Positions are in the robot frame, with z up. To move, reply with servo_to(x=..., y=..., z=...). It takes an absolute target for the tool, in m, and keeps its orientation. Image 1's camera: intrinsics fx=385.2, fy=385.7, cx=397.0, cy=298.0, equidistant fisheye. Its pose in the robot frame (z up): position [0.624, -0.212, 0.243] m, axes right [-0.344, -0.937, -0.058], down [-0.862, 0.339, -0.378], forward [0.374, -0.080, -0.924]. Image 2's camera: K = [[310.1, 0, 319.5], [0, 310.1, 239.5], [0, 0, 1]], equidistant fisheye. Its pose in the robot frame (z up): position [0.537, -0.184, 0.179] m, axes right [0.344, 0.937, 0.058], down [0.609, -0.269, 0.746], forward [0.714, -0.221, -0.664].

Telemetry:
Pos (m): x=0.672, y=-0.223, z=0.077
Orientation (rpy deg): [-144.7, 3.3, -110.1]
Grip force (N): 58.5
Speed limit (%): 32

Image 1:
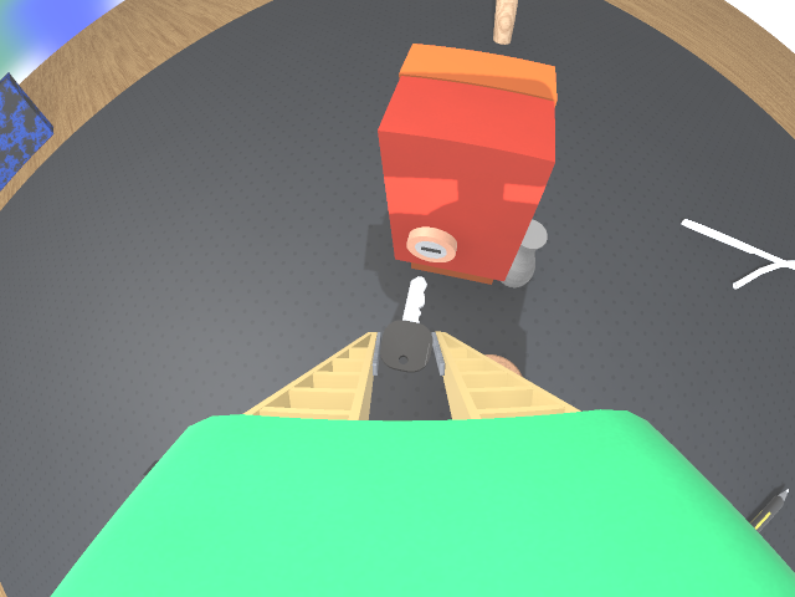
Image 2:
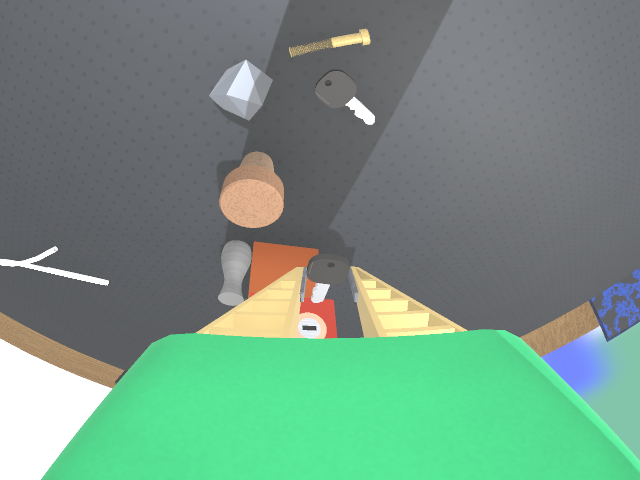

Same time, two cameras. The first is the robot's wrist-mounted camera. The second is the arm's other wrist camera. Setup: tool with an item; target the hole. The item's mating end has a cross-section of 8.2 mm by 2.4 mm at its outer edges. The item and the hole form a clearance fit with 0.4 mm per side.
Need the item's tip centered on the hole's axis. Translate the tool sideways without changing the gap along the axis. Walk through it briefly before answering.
Now at x=0.672, y=-0.223, z=0.077
Move by x=-0.002, y=-0.002, z=0.015
x: 0.672 - 0.002 = 0.670
y: -0.223 - 0.002 = -0.225
z: 0.077 + 0.015 = 0.092
Answer: servo_to(x=0.670, y=-0.225, z=0.092)
